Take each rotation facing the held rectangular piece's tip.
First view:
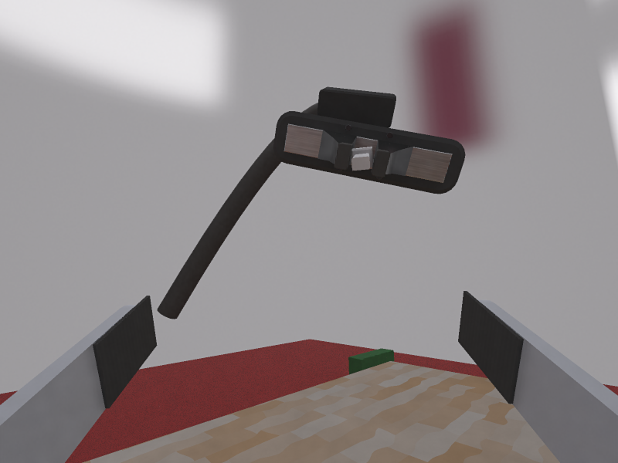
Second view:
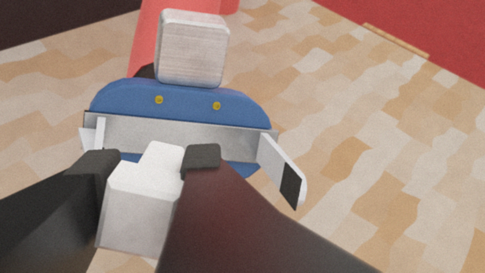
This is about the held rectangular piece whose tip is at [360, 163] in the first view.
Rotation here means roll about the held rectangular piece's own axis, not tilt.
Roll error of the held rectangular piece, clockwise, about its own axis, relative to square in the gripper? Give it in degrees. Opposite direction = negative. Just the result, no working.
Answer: -16.5
